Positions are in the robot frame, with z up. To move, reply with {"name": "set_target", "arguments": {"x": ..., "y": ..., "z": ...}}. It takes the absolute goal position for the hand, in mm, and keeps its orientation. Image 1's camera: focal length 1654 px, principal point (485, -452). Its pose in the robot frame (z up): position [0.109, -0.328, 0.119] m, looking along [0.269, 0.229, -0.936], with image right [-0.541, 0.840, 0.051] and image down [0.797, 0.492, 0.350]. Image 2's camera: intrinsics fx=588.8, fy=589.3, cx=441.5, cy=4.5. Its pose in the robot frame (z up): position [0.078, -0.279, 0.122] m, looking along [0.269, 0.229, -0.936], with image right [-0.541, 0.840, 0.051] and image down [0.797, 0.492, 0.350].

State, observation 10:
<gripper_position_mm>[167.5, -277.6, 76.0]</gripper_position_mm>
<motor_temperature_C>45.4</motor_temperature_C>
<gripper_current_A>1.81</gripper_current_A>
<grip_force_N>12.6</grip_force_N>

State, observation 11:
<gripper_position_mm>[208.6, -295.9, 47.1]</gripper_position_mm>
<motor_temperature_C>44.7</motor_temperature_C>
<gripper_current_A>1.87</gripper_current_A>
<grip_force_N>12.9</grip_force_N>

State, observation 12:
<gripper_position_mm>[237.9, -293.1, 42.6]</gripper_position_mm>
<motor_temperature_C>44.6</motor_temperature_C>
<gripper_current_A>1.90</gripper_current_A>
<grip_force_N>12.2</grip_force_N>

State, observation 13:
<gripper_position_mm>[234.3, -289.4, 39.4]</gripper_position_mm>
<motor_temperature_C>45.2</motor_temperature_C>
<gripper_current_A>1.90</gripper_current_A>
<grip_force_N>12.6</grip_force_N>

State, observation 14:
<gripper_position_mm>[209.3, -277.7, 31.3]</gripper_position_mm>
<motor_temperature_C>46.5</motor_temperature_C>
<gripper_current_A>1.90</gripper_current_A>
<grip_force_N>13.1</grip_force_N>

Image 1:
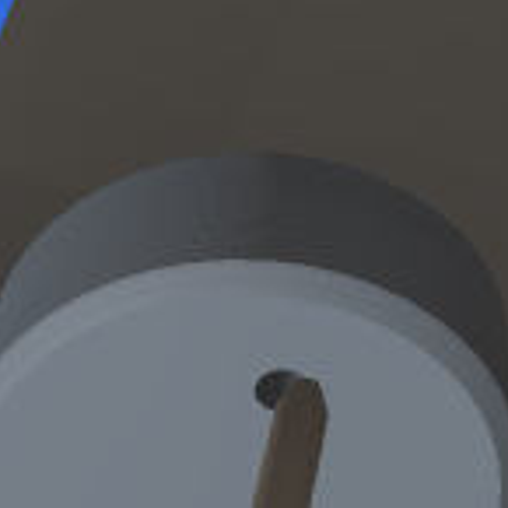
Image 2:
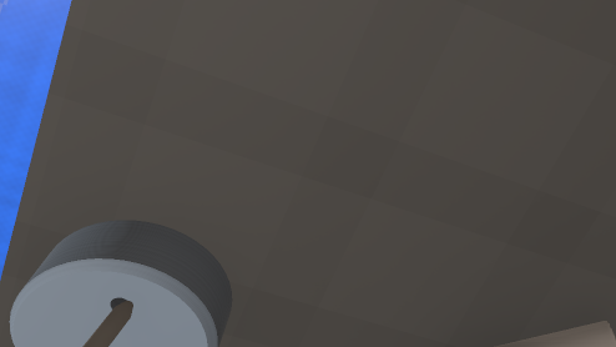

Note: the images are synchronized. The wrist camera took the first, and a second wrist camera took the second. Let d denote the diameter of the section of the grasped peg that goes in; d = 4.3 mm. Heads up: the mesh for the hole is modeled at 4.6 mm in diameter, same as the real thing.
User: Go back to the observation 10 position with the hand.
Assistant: {"name": "set_target", "arguments": {"x": 167.5, "y": -277.6, "z": 76.0}}
